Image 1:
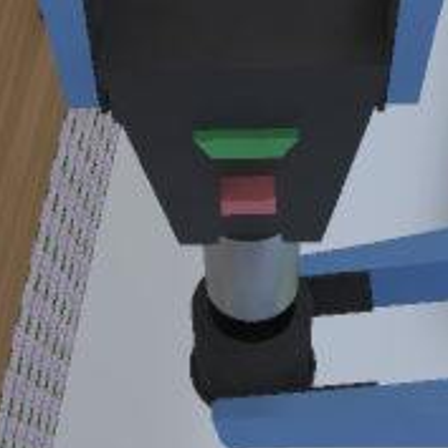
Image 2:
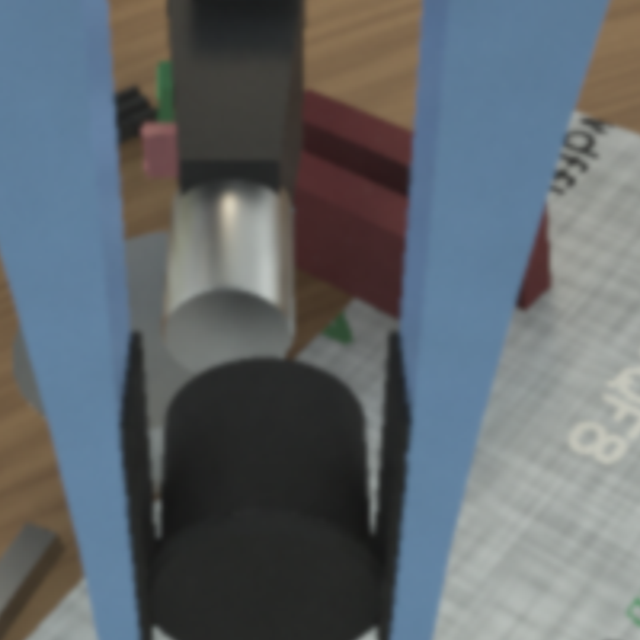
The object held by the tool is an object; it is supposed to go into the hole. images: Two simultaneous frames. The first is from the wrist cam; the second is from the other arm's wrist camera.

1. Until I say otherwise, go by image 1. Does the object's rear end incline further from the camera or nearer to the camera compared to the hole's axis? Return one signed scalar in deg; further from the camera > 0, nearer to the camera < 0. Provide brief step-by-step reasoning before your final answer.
Leading end at (252, 283)
50 mm back along its center line: (245, 90)
If it were straight, that would be at (250, 90)
The difference has a component of 0.7 px further from the camera
At about 5.26 px/mm, that's 0.7 / 5.26 = 0.1 mm
Its rear end leans asin(0.1 / 50) = 0° that way
Answer: 0
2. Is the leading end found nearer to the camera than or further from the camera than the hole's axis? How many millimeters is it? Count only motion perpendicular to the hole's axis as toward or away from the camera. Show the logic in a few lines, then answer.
Image 1: leading end at (252, 283), hole at (251, 305)
Image 2: leading end at (227, 335), hole at (265, 425)
Let g be the gap along the axis, d the offset away from image 1's camera, and s the offset to the right in image 1
s ≈ 0.1 mm
In image 1 it looks 3.8 mm out along the axis: 0.52 g + 0.85 d = 3.8
In image 2 it looks 11.0 mm out along the axis: 0.74 g + 0.68 s = 11.0
Solving: g = 14.8 mm, d = -4.6 mm
Answer: 4.6 mm nearer
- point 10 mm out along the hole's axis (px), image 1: (251, 276)
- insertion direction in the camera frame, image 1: [0.01, 0.60, 0.80]
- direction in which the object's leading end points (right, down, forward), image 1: [0.02, 0.60, 0.80]
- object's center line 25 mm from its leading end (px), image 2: (231, 209)
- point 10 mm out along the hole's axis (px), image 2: (265, 364)
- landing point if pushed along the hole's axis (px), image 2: (225, 425)
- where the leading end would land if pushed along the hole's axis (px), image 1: (252, 326)
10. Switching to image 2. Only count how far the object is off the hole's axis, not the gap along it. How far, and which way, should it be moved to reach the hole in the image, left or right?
4.6 mm right
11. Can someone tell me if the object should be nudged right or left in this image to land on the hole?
It should be nudged right.
